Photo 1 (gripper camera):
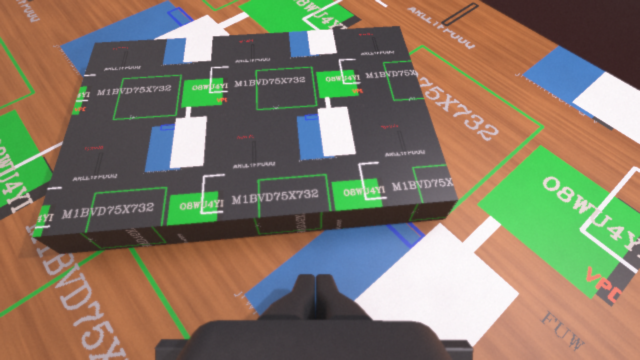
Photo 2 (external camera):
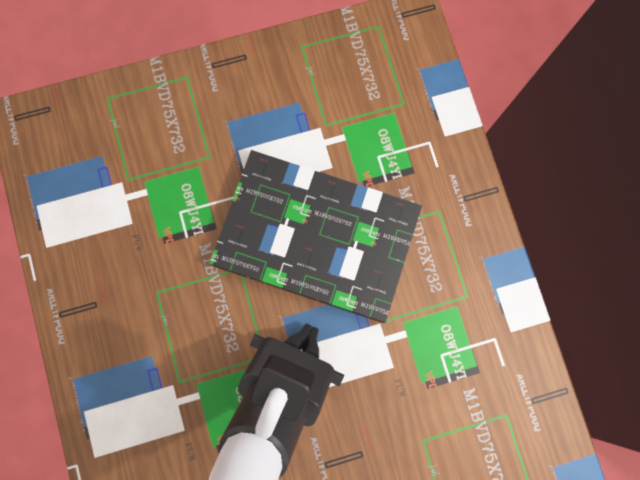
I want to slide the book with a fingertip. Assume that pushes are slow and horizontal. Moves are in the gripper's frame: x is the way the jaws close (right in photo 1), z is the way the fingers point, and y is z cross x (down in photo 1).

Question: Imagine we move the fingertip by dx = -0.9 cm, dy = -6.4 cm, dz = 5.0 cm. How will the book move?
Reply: It slides, and turns counterclockwise by about 15° (seen from above).

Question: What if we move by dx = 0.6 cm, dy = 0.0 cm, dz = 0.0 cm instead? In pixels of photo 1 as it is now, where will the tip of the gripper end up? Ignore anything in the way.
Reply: [329, 298]

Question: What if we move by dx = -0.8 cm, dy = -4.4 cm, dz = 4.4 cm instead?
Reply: [300, 185]
